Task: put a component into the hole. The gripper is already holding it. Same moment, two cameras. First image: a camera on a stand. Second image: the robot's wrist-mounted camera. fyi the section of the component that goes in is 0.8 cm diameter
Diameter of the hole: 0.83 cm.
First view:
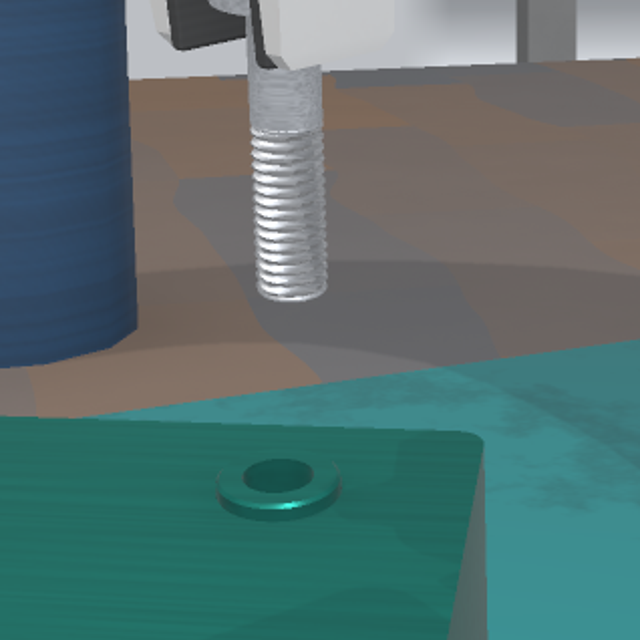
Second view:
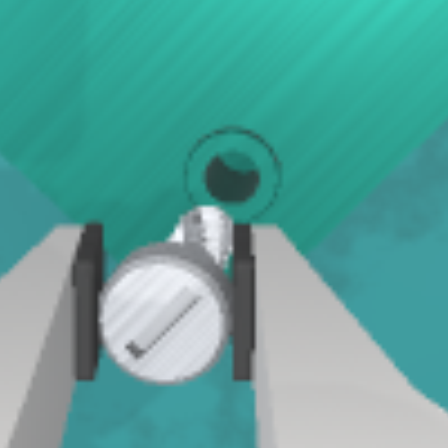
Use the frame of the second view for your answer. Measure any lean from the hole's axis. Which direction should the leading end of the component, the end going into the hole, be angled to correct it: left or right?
left
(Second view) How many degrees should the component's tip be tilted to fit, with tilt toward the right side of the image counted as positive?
-2°
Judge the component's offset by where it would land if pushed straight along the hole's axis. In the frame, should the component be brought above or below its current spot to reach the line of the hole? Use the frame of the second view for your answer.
Above
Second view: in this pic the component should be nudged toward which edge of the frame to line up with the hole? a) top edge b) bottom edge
a
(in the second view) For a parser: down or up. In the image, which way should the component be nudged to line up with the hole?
up
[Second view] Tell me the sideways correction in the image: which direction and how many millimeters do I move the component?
Right, 1.4 mm
